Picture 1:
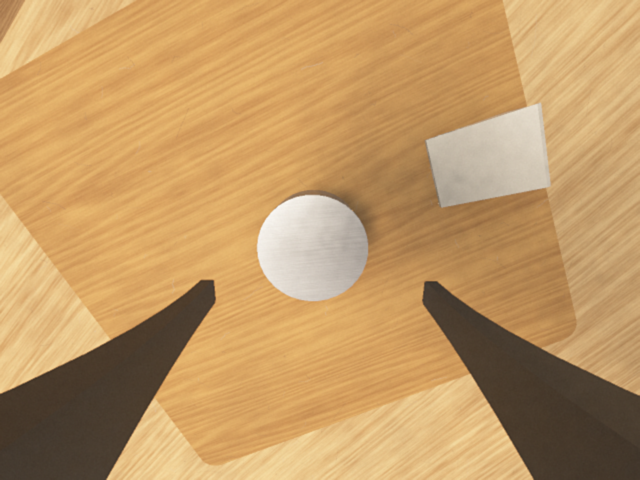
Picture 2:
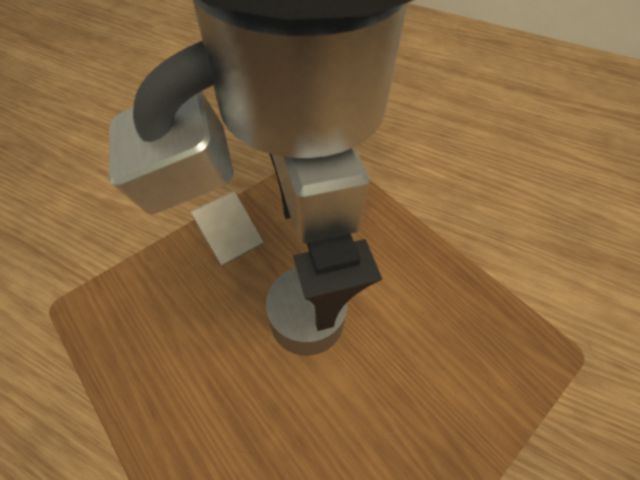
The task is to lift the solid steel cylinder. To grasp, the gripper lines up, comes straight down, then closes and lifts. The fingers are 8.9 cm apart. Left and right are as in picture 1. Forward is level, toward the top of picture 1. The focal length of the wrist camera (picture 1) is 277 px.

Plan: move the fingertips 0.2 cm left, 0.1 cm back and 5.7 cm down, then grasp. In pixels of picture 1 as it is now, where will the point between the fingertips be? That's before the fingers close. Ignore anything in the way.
[315, 252]

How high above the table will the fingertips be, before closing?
3.1 cm

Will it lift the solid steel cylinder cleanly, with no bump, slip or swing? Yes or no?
Yes
